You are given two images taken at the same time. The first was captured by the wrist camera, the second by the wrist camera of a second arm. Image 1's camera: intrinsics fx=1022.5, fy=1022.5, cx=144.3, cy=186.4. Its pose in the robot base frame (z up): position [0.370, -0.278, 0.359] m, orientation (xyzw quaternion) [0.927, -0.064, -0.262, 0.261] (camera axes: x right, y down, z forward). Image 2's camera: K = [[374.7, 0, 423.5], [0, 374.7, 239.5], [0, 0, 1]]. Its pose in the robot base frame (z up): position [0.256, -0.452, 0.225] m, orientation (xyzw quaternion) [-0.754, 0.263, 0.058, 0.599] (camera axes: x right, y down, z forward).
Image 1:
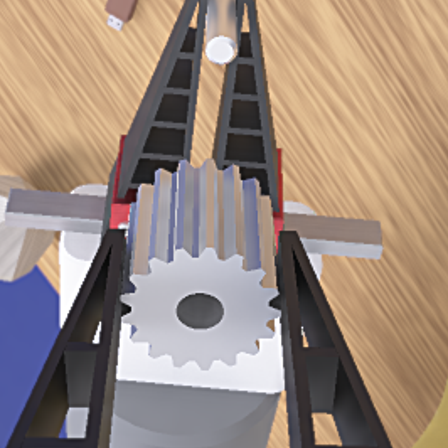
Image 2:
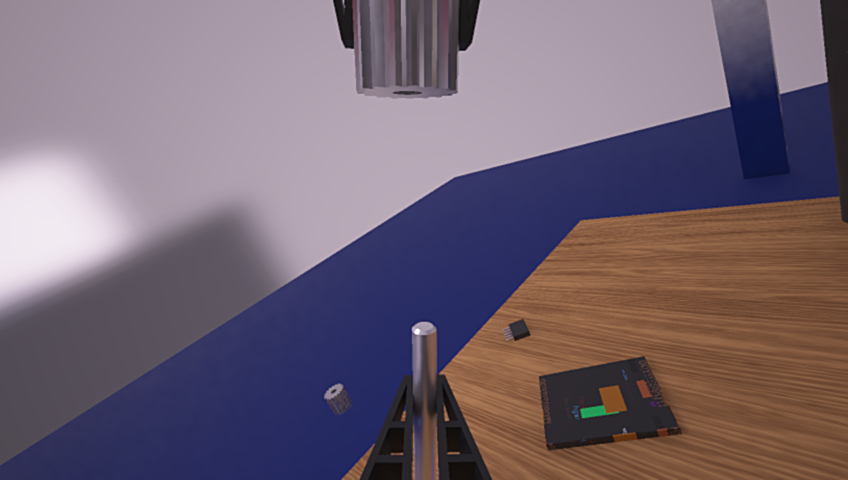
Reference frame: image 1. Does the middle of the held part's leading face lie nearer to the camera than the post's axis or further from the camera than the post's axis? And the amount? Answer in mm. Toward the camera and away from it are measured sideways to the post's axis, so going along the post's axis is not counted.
0.1 mm further

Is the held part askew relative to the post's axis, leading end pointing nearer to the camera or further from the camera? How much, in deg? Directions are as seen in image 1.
0°
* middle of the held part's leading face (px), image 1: [201, 218]
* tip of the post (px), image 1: [221, 52]
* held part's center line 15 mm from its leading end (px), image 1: [200, 275]
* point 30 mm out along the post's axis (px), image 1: [221, 122]
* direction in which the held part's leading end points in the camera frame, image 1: [0.05, -0.56, 0.83]
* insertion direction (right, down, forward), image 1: [0.06, -0.56, 0.82]
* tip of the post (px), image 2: [424, 326]
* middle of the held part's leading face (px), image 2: [407, 92]
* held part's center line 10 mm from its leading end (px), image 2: [406, 46]
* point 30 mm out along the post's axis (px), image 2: [423, 221]
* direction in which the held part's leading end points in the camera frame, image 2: [0.00, 0.97, 0.25]
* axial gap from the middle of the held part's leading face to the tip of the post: 61.4 mm
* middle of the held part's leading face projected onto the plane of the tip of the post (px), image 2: [411, 327]
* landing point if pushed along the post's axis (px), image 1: [205, 52]
